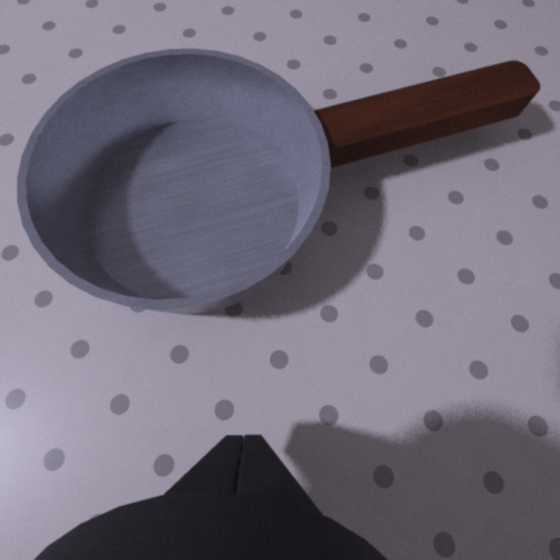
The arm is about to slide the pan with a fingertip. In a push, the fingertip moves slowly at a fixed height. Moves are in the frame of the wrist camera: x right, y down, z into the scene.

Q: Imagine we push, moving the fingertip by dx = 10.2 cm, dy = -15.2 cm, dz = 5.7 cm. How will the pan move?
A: It slides, and turns counterclockwise by about 10° (seen from above).

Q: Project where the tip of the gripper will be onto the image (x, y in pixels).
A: [462, 86]

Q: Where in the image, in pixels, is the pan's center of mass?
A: [209, 186]

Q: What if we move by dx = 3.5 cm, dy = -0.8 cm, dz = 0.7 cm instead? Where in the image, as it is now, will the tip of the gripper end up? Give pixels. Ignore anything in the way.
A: [345, 419]

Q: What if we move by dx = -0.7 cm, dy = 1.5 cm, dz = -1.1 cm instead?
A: [217, 513]

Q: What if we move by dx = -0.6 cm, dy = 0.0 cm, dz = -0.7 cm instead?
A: [223, 459]
